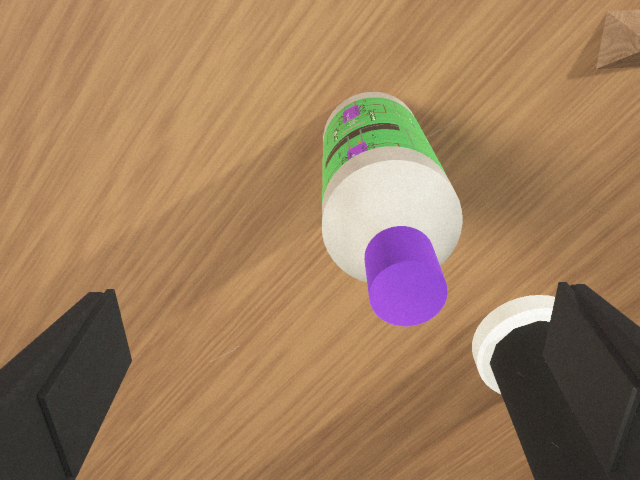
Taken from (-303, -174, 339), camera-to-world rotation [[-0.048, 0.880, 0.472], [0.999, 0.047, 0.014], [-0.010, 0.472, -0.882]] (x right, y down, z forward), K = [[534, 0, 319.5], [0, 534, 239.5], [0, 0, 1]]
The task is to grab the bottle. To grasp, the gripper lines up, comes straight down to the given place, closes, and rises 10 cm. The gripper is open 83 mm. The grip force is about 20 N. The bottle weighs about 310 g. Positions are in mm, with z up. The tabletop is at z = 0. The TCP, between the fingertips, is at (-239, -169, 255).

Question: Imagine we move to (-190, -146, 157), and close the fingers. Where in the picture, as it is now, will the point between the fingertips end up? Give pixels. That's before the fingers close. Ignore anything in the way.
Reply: (381, 276)

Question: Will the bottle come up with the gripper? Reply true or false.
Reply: true

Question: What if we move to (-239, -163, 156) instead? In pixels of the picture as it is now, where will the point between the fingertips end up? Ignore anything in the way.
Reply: (346, 155)

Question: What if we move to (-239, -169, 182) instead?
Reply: (331, 181)

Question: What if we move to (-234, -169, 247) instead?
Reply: (332, 322)

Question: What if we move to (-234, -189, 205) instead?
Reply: (259, 226)

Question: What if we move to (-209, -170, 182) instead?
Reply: (322, 265)

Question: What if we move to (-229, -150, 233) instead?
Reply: (408, 305)

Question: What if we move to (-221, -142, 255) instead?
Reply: (455, 397)

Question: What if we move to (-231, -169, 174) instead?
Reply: (330, 195)
